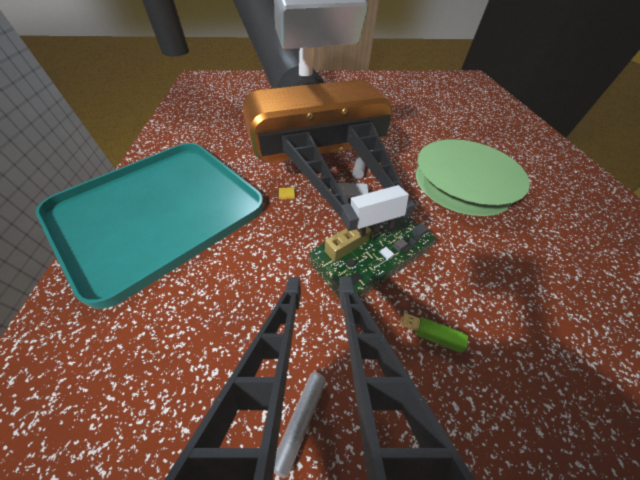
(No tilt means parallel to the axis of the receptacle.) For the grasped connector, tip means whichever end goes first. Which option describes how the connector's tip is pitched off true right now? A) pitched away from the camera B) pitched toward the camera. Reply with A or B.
B
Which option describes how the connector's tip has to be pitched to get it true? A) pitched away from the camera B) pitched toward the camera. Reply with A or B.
A
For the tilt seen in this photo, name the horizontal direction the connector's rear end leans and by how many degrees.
Left, 9°
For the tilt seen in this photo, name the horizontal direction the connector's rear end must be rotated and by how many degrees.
Right, 9°
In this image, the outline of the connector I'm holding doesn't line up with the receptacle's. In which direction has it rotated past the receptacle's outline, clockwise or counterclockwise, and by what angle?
Clockwise, 17°.
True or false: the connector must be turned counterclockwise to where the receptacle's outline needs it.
True
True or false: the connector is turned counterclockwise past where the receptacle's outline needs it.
False
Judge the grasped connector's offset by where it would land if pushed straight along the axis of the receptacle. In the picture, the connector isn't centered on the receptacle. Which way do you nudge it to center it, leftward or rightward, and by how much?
Leftward, 20 mm
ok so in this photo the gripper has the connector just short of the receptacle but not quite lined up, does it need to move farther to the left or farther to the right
farther to the left
